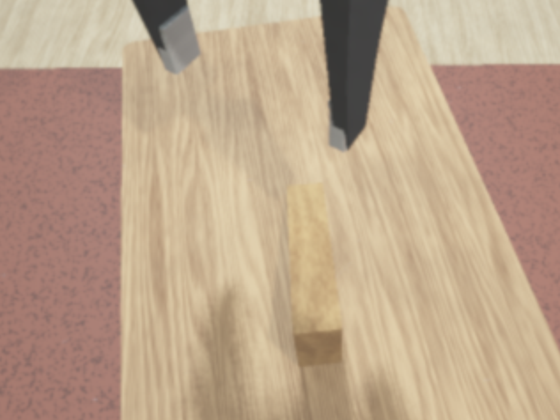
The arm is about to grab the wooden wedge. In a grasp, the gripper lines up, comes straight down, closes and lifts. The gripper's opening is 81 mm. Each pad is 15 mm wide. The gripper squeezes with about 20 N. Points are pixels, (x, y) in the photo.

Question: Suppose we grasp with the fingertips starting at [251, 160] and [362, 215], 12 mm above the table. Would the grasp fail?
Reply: Yes.
